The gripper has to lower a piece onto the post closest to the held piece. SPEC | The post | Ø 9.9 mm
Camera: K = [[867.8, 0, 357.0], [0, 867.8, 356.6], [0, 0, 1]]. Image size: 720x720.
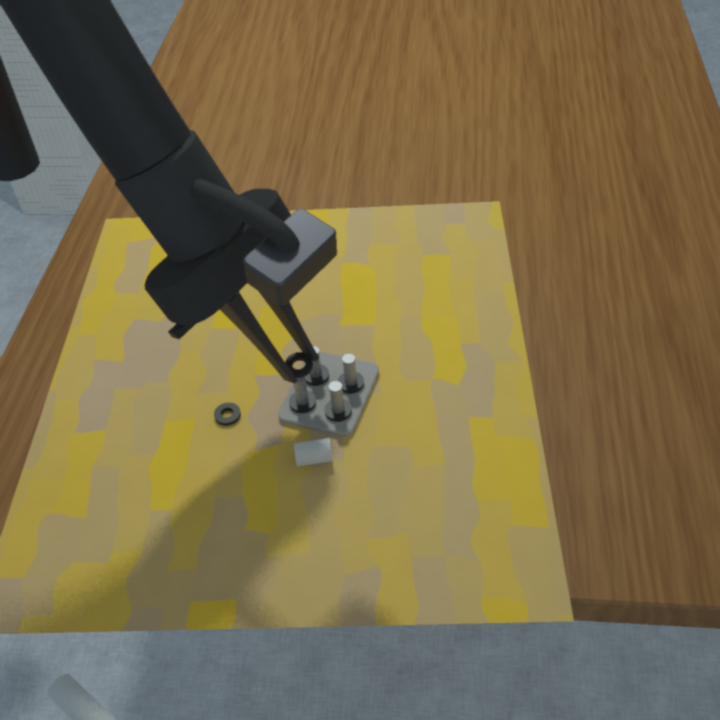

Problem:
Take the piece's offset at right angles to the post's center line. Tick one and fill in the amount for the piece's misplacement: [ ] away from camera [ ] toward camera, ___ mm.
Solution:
Away from camera, 1.6 mm
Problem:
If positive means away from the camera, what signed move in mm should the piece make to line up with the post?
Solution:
-1.6 mm
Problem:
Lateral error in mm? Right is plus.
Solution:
1.8 mm
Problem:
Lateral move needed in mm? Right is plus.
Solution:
-1.8 mm
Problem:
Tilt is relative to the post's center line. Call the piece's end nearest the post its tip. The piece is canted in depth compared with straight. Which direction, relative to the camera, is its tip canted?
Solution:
Away from the camera
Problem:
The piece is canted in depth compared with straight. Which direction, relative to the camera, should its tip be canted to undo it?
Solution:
Toward the camera
